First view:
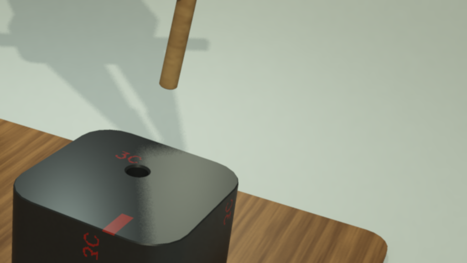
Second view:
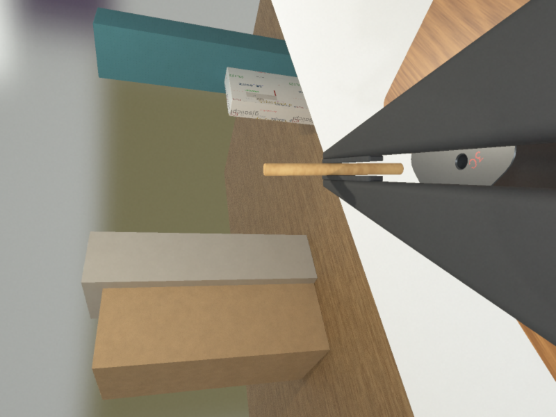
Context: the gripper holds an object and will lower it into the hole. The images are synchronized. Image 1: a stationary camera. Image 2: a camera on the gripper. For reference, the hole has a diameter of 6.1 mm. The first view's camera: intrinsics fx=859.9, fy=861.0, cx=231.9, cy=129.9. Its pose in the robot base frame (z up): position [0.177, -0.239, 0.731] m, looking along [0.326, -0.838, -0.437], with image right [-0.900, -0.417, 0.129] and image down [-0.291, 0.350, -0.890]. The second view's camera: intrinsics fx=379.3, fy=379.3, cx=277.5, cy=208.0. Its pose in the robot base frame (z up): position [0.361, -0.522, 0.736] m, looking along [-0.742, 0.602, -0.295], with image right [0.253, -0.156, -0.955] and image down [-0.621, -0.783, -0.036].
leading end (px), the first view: (168, 85)
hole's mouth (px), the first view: (137, 170)
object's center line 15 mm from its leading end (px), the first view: (179, 33)
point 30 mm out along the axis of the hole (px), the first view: (147, 69)
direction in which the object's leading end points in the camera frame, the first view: [-0.23, 0.85, 0.48]
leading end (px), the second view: (401, 168)
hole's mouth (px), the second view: (461, 161)
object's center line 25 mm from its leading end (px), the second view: (344, 169)
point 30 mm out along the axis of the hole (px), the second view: (400, 156)
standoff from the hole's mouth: 0.0268 m
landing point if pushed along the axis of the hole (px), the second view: (454, 172)
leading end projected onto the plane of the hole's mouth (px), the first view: (158, 176)
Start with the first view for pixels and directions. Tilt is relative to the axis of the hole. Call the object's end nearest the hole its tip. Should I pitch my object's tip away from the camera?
No.
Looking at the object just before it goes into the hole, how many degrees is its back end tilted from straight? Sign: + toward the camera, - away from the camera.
+4°
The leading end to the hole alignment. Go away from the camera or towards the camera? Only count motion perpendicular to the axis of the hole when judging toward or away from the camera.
away
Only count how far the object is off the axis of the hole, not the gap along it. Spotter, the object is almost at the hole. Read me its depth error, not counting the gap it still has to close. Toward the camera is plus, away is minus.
+1.8 mm
